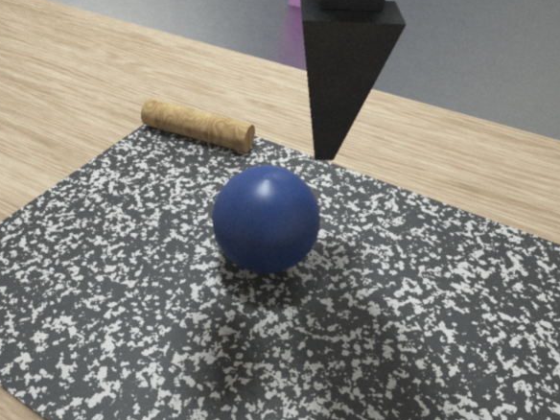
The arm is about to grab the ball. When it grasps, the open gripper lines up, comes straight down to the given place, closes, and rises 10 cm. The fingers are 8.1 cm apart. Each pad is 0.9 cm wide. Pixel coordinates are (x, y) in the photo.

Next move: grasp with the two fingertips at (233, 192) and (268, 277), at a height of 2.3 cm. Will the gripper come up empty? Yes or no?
No
